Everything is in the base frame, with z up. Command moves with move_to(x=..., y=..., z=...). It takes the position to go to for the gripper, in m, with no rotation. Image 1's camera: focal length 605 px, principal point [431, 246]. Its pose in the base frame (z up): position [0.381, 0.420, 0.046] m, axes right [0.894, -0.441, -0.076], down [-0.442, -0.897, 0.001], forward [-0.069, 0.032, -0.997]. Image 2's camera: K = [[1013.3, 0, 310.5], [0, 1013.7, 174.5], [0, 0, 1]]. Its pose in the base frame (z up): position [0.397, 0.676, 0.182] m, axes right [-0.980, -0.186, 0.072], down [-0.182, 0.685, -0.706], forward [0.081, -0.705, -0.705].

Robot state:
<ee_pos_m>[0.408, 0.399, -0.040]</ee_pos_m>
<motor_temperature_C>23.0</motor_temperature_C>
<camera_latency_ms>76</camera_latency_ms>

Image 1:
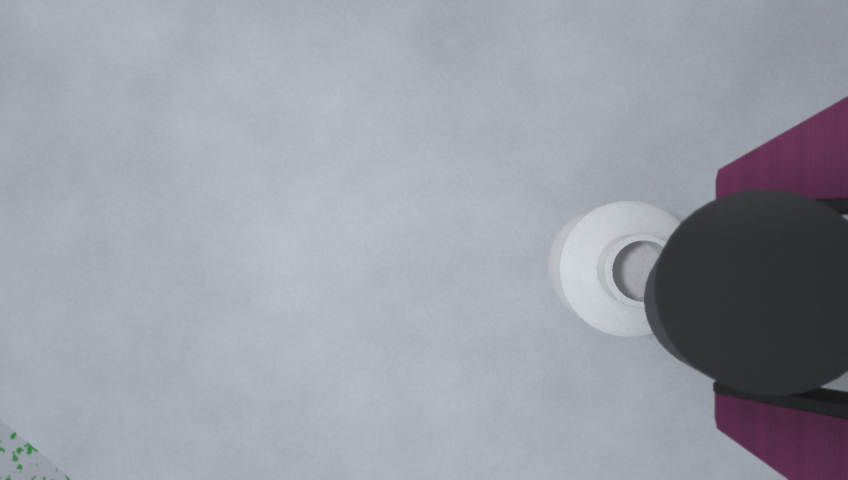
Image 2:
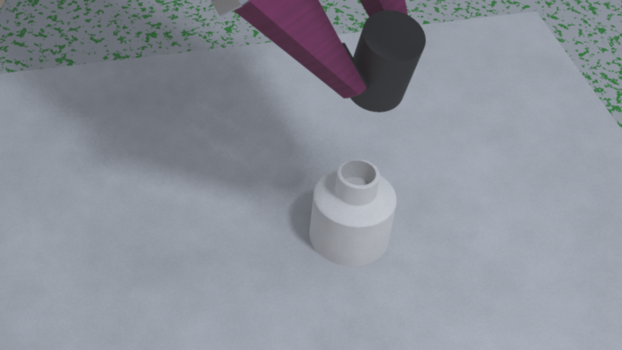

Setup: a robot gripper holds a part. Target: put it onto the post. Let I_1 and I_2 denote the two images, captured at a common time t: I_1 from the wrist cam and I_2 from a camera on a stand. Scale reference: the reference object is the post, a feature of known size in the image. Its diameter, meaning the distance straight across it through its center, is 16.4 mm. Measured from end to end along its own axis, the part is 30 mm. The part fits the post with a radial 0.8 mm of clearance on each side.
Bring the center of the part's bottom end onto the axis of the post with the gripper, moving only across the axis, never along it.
move_to(x=0.409, y=0.402, z=-0.040)
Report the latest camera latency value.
76 ms
